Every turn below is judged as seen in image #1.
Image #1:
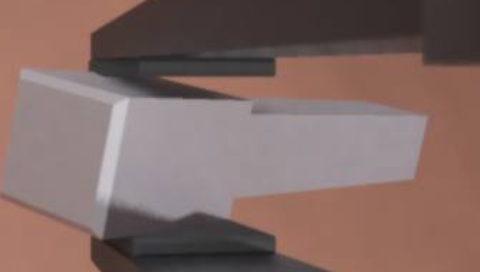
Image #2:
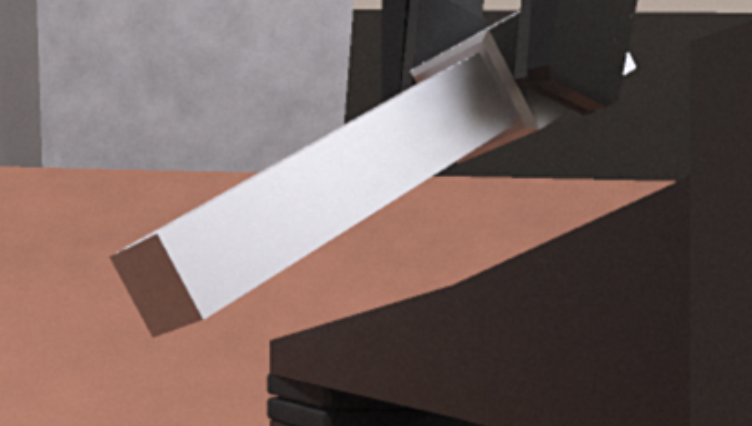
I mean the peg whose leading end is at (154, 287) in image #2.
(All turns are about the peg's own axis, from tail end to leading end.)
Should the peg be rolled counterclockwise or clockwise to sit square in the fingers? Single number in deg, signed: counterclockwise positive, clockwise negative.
12
